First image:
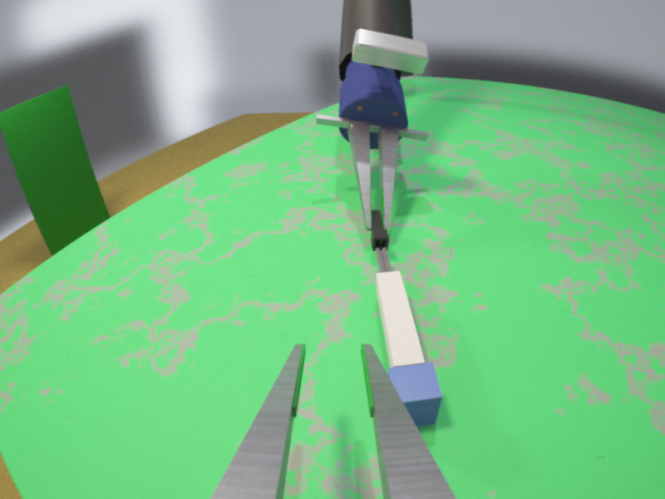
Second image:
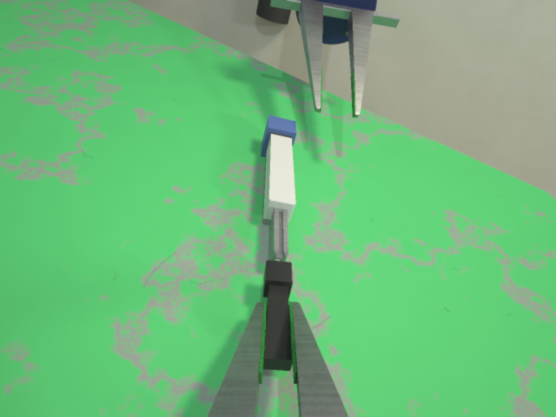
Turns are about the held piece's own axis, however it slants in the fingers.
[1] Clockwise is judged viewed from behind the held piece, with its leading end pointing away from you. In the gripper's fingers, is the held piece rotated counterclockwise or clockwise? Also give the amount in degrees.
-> Clockwise, 7.6°
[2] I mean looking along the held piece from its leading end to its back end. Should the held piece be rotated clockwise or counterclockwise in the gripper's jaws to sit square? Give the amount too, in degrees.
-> Clockwise, 7.6°
